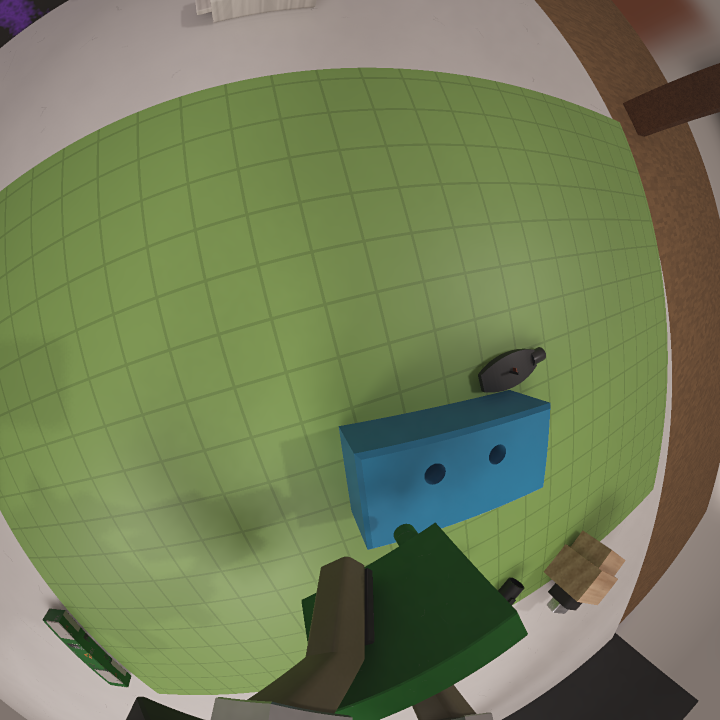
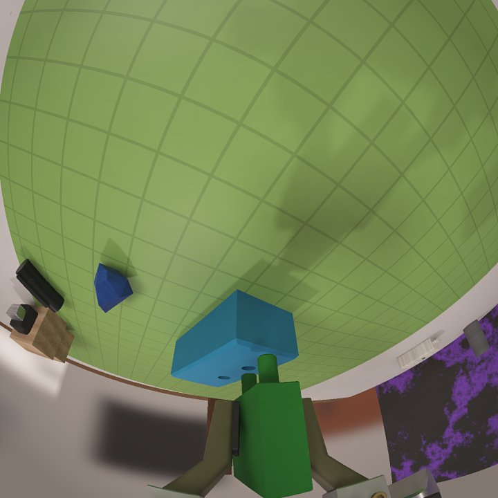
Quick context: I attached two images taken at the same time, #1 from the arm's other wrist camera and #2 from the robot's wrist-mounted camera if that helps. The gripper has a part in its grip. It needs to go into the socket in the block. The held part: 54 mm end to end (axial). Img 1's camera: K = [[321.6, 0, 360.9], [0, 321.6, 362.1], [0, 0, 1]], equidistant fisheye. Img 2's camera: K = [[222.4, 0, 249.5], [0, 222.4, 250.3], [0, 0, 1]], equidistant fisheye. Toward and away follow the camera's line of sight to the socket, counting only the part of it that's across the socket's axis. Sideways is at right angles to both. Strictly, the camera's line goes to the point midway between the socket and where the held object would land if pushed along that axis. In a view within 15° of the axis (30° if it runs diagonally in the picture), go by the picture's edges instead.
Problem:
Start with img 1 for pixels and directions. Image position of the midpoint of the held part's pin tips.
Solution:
(368, 553)

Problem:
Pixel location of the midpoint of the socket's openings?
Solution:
(468, 464)

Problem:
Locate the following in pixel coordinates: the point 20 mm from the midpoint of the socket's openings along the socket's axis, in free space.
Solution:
(498, 487)

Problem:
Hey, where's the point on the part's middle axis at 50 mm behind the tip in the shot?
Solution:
(425, 670)

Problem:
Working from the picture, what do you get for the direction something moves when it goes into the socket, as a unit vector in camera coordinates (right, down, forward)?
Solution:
[-0.24, -0.12, 0.96]

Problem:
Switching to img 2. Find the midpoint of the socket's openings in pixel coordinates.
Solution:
(235, 373)

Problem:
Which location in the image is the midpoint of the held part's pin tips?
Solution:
(256, 366)

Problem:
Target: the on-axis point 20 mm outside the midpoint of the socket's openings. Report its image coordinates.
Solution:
(235, 402)

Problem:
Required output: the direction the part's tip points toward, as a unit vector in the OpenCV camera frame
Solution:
[-0.05, -0.68, 0.73]

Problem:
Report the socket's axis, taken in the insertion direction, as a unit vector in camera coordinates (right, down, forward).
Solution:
[-0.02, -0.66, 0.75]

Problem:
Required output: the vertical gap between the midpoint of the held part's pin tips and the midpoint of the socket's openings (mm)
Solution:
11 mm

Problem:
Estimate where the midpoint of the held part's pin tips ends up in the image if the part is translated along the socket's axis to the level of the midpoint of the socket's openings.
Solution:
(255, 345)

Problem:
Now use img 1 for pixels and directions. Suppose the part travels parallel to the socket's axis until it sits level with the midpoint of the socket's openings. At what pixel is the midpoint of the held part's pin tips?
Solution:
(360, 535)

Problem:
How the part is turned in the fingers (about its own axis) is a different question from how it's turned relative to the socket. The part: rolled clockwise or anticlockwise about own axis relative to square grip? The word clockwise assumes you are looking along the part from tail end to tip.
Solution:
Clockwise

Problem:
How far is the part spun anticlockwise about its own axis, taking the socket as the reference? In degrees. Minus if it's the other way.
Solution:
23

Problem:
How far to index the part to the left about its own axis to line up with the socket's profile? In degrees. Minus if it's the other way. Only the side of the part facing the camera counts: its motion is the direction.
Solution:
-23

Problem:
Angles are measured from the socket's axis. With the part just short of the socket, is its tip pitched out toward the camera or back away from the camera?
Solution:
Back away from the camera

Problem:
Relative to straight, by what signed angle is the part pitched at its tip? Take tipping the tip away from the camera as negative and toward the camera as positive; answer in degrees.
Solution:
-2°

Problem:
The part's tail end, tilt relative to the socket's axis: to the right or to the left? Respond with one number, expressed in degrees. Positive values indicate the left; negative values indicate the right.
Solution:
-1

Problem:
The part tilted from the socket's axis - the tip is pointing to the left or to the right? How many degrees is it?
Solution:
Left, 1°
